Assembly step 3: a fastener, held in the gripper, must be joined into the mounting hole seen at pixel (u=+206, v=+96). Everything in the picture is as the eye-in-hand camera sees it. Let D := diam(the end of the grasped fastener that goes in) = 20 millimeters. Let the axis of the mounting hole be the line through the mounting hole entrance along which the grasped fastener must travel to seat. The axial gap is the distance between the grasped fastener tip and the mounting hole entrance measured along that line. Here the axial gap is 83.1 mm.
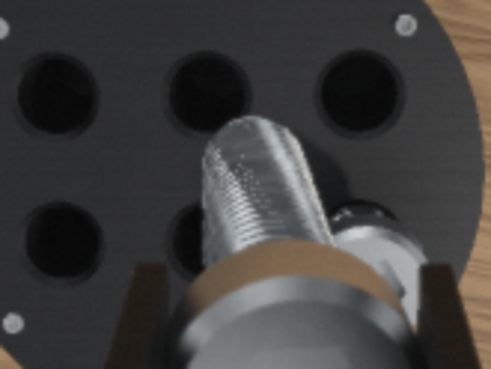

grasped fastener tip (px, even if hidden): (252, 164)
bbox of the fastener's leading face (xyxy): [205, 119, 298, 208]
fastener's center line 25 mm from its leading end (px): (259, 204)
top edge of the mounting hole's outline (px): (206, 58)
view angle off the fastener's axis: 16°
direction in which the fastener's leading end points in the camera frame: [-0.06, -0.22, 0.97]
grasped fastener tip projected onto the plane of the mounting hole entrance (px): (264, 93)
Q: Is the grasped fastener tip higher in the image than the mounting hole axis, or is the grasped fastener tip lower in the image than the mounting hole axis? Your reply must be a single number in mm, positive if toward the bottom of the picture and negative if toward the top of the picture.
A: -0.8
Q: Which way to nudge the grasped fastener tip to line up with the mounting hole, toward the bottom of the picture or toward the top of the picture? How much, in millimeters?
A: 0.8 mm down
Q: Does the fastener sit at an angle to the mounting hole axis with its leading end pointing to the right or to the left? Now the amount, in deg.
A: 5° left
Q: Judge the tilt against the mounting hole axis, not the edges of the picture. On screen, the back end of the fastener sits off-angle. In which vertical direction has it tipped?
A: Down
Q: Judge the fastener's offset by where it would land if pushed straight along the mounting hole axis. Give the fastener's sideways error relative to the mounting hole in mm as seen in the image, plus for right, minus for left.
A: +15.3 mm
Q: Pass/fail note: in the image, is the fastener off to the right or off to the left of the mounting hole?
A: Off to the right
